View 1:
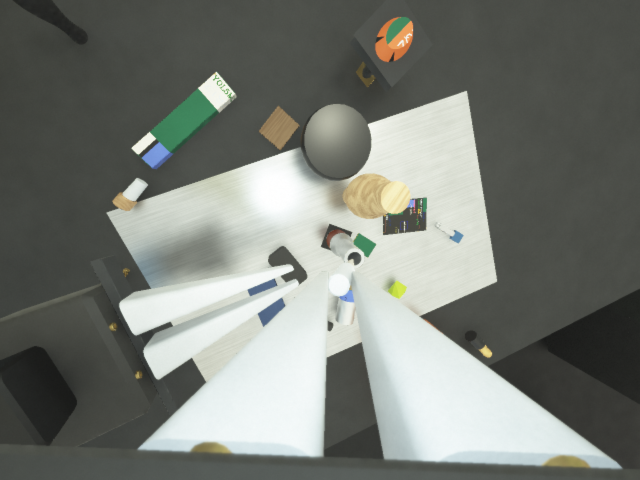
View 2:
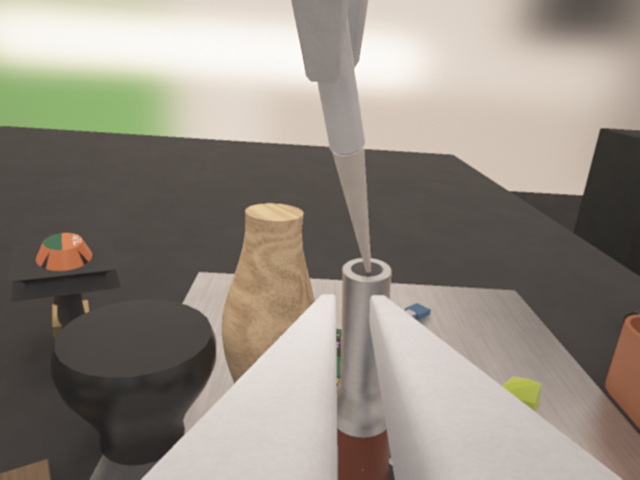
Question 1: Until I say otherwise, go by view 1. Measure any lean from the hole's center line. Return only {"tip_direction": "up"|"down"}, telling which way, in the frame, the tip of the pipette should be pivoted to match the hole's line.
{"tip_direction": "up"}
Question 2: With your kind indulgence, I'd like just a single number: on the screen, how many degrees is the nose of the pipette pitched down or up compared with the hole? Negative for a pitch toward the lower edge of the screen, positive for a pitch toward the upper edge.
-5°
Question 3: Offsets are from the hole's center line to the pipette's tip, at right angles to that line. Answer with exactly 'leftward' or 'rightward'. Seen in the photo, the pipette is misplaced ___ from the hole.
leftward
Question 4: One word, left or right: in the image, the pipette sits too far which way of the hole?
left
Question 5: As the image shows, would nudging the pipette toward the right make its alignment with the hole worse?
No
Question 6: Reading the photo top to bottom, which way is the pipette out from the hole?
Toward the bottom
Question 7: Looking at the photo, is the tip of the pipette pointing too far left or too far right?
It's pointing too far right.
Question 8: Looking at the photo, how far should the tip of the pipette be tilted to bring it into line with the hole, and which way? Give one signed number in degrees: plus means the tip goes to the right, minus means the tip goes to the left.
-16°
